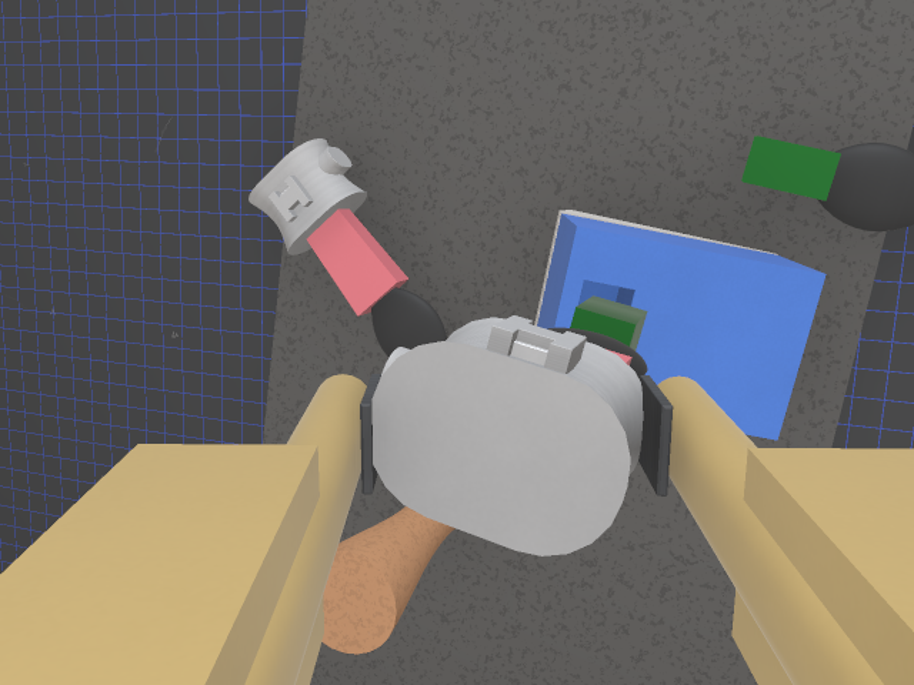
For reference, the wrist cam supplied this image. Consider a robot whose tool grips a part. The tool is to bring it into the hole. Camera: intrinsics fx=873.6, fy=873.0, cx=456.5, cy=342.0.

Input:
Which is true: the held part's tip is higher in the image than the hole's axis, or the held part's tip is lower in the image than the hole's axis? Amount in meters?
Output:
higher, 0.0004 m

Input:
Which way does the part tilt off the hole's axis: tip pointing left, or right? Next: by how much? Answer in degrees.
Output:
right, 18°

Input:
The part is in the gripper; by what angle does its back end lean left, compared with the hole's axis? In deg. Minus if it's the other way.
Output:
18

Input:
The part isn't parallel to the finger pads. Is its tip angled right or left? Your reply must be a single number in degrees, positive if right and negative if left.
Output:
18

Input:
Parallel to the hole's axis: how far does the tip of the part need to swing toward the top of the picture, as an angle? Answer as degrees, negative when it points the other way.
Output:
4

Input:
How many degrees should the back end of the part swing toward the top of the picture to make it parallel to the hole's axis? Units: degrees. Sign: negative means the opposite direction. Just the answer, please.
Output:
-4

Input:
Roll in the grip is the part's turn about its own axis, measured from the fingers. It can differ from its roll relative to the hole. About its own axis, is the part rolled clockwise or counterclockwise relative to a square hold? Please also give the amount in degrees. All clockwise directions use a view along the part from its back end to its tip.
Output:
clockwise, 14°

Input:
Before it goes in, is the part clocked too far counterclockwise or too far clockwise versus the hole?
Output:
clockwise

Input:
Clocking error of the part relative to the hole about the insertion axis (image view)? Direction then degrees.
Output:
CW 3 deg

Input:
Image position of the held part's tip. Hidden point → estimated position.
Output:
[613, 329]

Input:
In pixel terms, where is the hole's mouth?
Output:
[603, 310]

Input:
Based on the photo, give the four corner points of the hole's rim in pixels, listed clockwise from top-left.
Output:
[584, 280], [634, 290], [623, 339], [573, 330]

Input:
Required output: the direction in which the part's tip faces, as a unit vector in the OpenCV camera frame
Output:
[0.31, -0.16, 0.94]

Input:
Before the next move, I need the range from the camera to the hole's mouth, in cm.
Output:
24.5 cm

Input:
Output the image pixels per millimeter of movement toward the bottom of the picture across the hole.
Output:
3.5

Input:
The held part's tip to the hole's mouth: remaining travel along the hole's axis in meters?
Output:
Can't tell exactly from nearly end-on: roughly 0.0210 to 0.0470 m. A look from the side would help.

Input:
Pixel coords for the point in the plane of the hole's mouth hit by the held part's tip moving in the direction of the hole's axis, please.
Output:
[597, 309]

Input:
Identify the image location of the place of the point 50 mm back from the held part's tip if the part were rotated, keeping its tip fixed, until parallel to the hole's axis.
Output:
[655, 386]
